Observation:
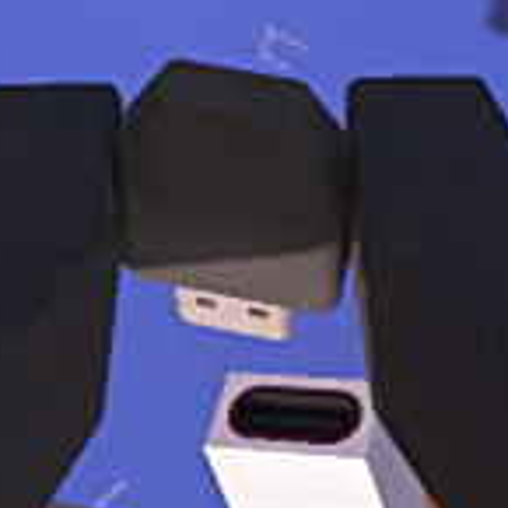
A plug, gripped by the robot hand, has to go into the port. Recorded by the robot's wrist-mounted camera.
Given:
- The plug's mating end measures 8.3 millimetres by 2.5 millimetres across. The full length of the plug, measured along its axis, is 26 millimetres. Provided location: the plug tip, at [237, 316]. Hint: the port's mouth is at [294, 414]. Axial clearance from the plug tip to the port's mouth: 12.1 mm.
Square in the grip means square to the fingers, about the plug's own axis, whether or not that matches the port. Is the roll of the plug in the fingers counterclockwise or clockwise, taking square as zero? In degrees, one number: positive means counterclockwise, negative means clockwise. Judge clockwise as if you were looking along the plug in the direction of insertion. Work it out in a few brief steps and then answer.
Across its tip, its midline runs from [179, 304] to [295, 327]
Square in the fingers, that would run from [178, 317] to [296, 314]
So it's rolled about 13° clockwise
Answer: -13
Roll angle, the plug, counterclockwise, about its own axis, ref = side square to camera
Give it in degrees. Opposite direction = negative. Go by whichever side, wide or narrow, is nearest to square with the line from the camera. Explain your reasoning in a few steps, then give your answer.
Across its tip, its midline runs from [179, 304] to [295, 327]
Square to the camera, that would run from [178, 317] to [296, 314]
So it's rolled about 14° clockwise
Answer: -14
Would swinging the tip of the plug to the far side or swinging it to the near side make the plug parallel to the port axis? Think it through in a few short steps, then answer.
Tip at [237, 316]
20 mm back along its center line: [234, 151]
If it were straight, that would be at [155, 110]
The difference has a component of 56.6 px to the near side
At about 10.88 px/mm, that's 56.6 / 10.88 = 5.2 mm
Its back end leans asin(5.2 / 20) = 15° that way, so its tip points to the far side
Answer: Near side
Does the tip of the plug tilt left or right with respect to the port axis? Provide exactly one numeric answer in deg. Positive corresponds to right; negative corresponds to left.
-10
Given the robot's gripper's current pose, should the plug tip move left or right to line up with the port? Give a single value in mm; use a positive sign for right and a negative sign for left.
+1.2
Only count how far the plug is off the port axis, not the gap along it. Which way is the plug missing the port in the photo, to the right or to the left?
It's missing it to the left.
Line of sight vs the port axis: 40°
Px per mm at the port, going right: 13.9
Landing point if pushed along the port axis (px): [281, 426]
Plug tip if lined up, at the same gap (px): [251, 304]
